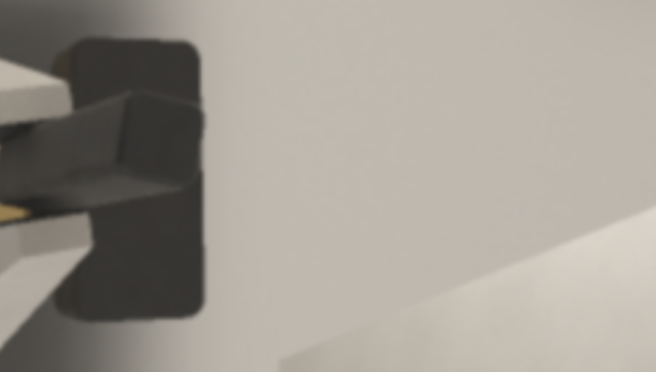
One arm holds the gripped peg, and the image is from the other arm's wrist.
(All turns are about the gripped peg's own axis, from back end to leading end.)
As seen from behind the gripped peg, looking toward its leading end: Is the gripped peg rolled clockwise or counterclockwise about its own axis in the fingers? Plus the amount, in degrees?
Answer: counterclockwise, 19°

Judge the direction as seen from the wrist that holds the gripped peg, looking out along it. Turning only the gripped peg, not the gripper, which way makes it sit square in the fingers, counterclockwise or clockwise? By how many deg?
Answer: clockwise, 19°
